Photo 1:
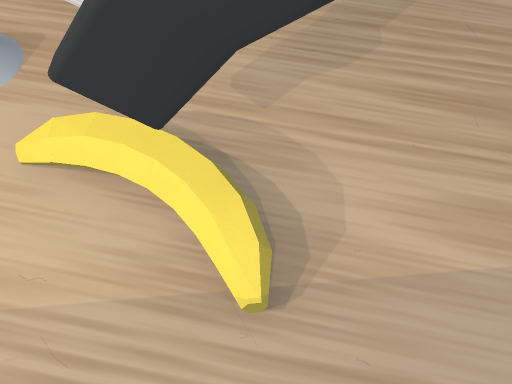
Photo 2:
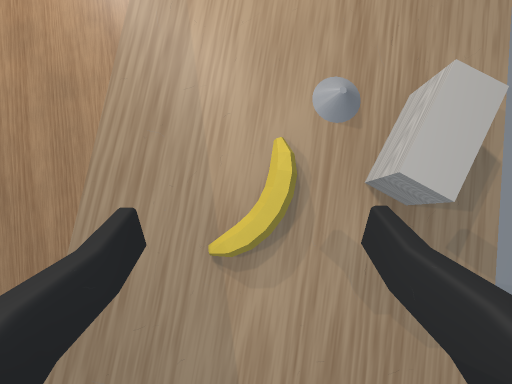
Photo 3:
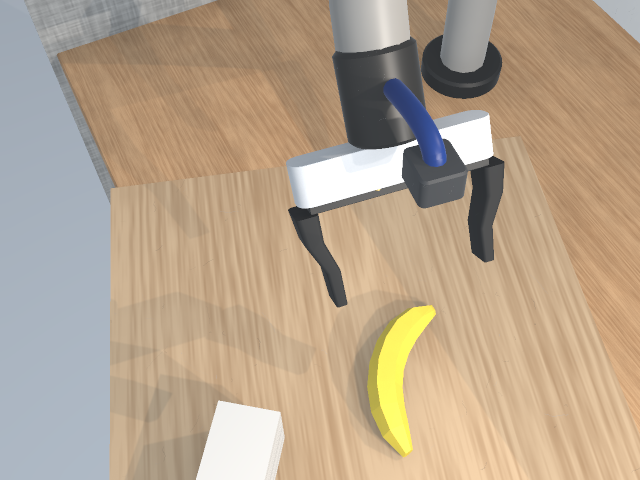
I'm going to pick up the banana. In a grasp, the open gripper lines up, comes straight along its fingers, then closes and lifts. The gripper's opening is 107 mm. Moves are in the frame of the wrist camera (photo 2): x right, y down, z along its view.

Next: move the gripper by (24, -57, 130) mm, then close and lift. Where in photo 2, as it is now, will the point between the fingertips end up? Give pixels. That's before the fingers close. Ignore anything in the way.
(278, 152)

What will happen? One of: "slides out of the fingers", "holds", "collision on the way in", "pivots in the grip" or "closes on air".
holds
